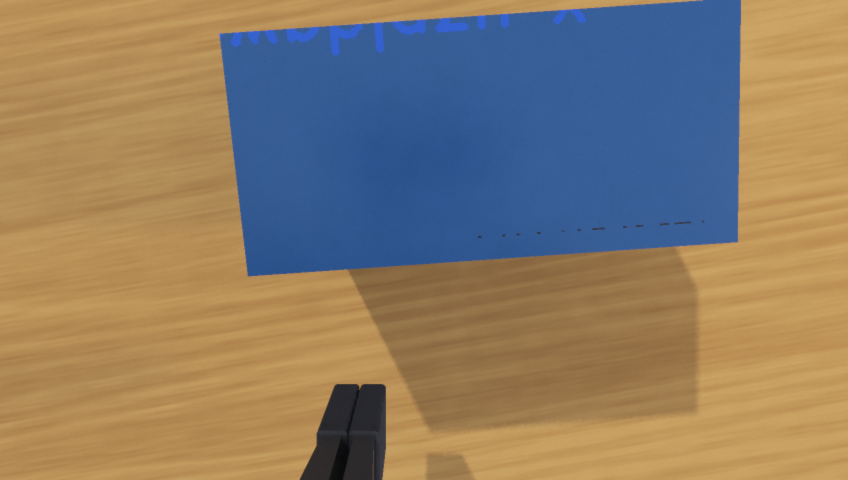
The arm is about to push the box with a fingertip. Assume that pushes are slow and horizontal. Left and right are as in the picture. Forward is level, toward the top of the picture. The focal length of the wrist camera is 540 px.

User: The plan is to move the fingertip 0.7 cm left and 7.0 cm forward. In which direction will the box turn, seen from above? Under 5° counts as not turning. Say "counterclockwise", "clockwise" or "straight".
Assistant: clockwise

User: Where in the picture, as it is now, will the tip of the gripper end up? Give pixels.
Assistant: (321, 117)

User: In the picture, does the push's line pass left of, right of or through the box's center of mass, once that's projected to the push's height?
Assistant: Left of it
